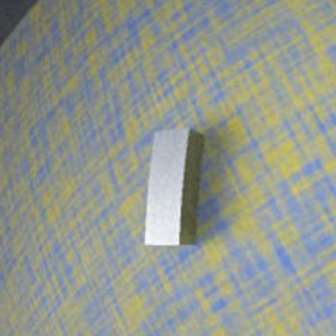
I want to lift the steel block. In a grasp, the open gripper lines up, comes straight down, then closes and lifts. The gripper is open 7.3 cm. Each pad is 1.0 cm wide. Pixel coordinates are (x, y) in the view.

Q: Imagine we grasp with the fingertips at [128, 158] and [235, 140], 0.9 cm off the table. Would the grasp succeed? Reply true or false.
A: true
